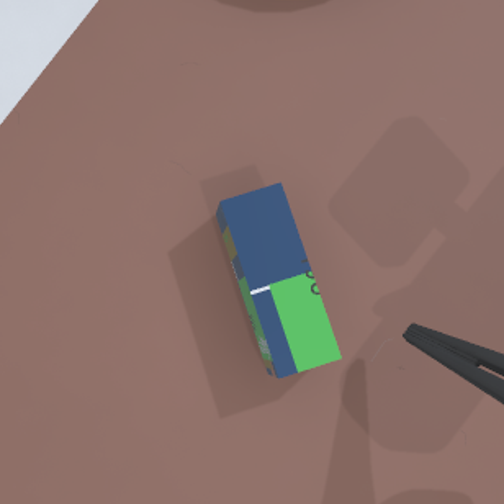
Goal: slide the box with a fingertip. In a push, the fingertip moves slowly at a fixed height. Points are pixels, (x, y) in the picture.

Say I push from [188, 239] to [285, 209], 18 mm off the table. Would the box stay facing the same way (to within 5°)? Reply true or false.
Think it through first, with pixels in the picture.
In the picture, it goes mostly right.
The center of mass is at [274, 281].
The push's line passes above the center of mass.
Pushing right, above the center of mass, turns it clockwise.
Answer: false
